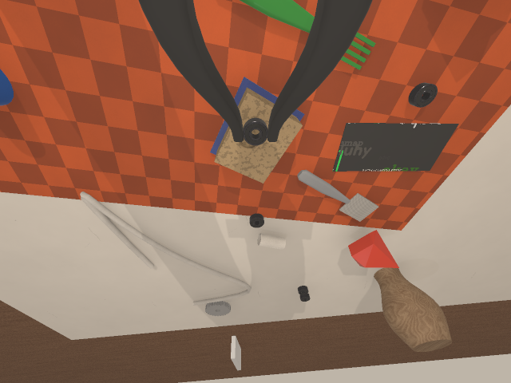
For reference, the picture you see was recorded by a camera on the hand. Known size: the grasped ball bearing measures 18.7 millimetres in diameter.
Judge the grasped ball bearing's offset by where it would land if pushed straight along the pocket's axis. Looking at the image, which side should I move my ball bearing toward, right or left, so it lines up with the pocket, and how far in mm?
Left, 5.4 mm
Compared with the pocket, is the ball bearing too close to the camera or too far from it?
Too close
